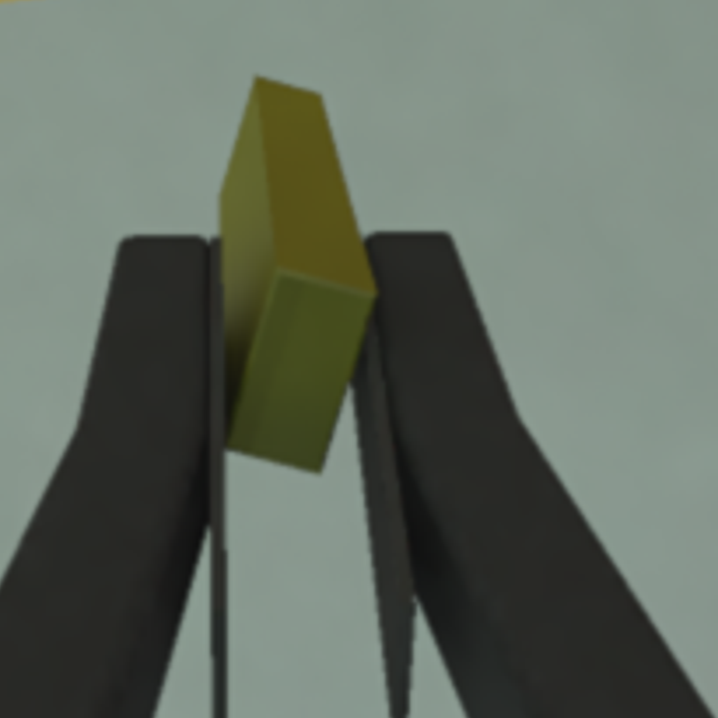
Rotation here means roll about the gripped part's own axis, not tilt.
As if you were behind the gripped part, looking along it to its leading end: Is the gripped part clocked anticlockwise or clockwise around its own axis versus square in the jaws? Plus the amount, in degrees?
Clockwise, 17 degrees
